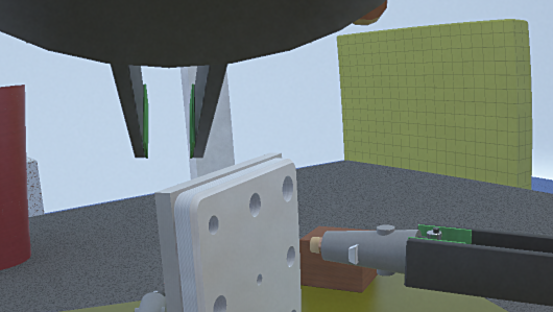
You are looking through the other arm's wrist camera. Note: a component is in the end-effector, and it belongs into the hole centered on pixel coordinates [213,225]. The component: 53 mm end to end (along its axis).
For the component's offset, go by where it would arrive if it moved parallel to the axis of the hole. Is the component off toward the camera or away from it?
away
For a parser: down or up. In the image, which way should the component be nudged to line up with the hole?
up
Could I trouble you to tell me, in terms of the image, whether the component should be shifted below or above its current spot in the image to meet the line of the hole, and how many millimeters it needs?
Above, 4.0 mm
